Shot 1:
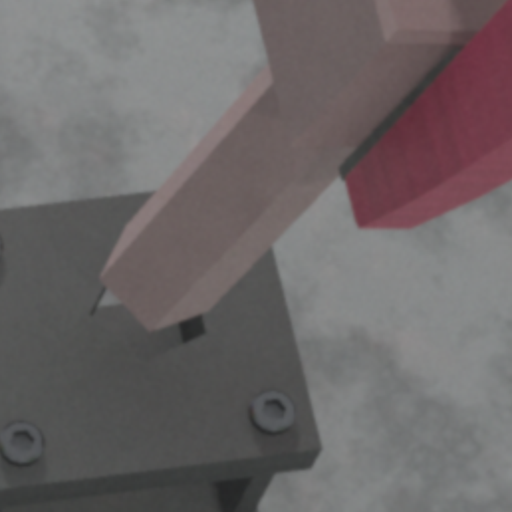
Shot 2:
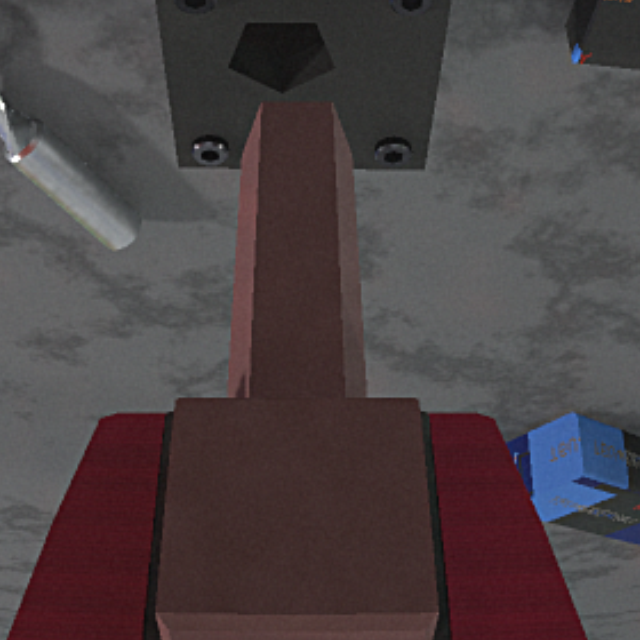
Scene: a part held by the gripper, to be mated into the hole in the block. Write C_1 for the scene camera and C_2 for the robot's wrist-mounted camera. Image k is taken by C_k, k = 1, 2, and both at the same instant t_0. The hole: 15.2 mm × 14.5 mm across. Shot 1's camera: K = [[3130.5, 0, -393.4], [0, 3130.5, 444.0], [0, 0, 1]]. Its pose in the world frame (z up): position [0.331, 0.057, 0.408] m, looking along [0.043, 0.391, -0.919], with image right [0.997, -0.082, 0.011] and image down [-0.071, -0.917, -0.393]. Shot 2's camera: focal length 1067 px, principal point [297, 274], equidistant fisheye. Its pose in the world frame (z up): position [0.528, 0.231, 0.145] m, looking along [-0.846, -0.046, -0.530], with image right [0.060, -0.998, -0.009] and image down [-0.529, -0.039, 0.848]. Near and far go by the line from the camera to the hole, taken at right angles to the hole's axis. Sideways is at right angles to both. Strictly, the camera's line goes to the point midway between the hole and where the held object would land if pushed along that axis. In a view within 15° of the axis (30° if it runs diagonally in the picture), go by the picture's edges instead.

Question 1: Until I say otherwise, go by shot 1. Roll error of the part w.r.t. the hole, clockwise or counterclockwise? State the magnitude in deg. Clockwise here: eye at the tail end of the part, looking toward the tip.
counterclockwise, 0.2°
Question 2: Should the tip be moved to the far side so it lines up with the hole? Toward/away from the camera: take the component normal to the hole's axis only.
yes
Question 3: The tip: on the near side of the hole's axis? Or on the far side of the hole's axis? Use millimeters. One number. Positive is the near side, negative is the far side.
3.1
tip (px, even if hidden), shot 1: [153, 280]
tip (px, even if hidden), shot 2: [297, 138]
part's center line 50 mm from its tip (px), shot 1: [338, 79]
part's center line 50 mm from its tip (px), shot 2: [297, 437]
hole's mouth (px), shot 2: [281, 55]
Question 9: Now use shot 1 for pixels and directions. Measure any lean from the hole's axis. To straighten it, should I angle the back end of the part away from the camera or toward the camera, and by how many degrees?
Toward the camera, 7.2 degrees
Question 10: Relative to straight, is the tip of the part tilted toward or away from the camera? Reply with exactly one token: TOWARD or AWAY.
TOWARD
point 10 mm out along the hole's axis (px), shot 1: [163, 273]
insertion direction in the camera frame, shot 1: [-0.01, 0.39, 0.92]
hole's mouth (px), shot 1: [149, 307]
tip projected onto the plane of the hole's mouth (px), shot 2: [297, 66]
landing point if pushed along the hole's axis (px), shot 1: [136, 325]
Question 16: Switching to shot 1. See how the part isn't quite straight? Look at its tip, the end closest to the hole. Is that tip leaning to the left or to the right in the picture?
Left
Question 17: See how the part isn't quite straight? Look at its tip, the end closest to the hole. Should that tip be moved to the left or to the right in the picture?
Right
